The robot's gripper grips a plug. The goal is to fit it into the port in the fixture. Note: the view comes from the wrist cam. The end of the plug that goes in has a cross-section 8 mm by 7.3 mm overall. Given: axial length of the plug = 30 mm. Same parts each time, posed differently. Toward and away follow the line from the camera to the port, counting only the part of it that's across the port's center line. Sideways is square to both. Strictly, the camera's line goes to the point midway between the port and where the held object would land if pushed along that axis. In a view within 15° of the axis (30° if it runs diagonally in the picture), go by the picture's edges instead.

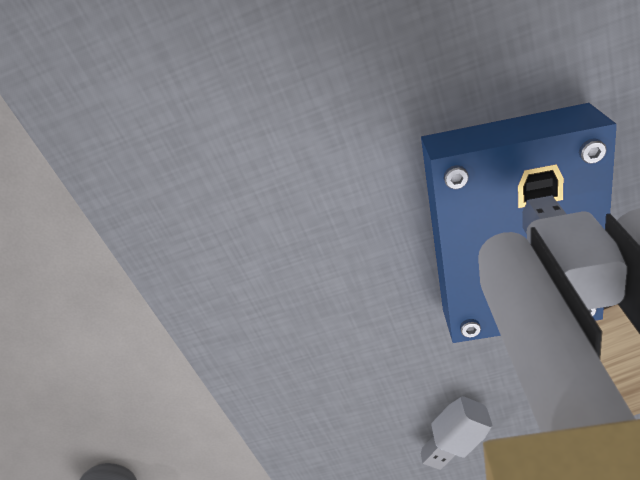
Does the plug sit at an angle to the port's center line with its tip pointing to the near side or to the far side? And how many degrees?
0°

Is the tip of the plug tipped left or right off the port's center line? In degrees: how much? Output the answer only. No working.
0°
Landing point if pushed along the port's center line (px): (524, 189)
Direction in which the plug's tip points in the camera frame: [0.00, -0.53, 0.85]

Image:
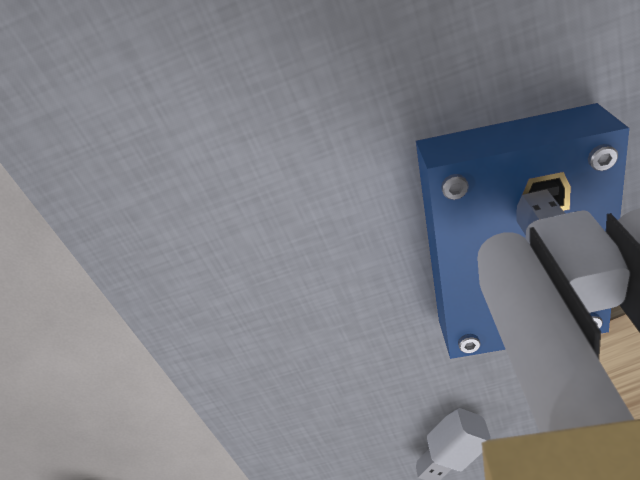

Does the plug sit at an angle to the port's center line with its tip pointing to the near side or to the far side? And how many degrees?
Near side, 6°

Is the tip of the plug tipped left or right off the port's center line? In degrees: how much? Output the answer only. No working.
0°
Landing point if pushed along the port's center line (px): (532, 203)
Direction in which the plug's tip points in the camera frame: [-0.09, -0.61, 0.78]

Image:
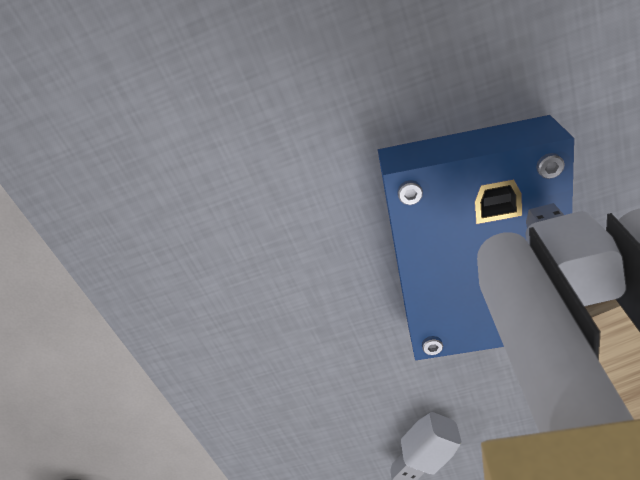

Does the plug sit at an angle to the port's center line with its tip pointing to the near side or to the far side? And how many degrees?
Far side, 8°
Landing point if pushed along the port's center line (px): (536, 209)
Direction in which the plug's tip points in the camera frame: [0.07, -0.42, 0.91]

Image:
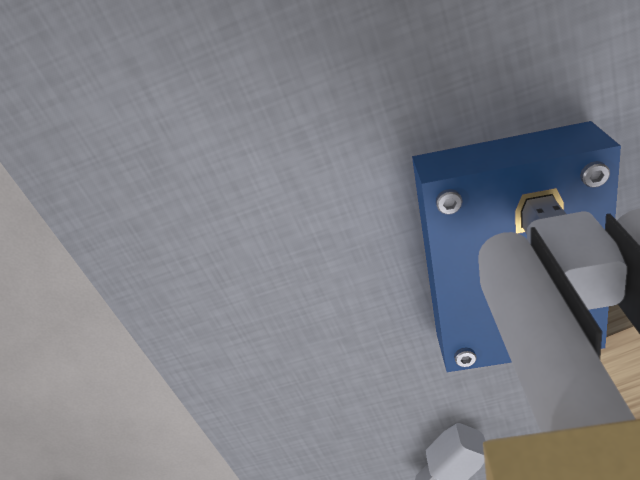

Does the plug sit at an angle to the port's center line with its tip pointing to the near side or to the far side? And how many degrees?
0°

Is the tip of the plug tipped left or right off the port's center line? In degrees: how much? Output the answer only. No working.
0°
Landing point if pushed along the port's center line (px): (539, 210)
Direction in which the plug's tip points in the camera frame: [0.00, -0.53, 0.85]

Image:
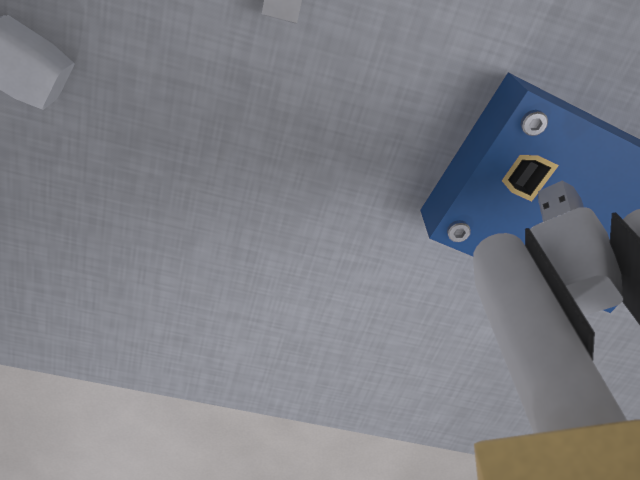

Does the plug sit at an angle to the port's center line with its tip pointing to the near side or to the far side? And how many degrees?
Near side, 6°

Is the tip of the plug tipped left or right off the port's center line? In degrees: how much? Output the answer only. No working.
Right, 15°
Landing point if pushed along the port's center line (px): (538, 172)
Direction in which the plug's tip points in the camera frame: [0.12, -0.72, 0.69]

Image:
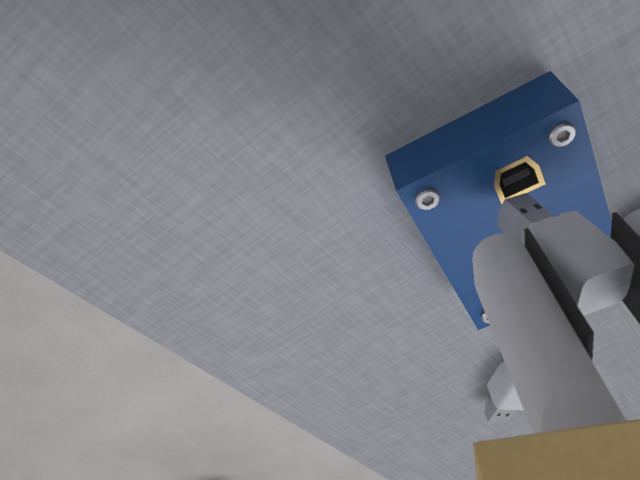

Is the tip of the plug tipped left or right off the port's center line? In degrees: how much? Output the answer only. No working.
Left, 13°
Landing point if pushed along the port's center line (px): (502, 190)
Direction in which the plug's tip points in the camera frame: [-0.33, -0.57, 0.75]

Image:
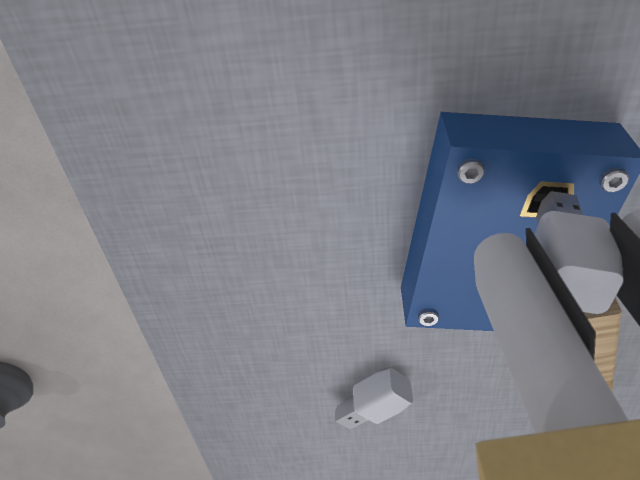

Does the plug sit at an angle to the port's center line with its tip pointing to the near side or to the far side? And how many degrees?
Far side, 9°

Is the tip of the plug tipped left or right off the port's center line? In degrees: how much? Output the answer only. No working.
Right, 5°
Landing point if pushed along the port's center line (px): (555, 200)
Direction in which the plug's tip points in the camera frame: [0.18, -0.59, 0.79]
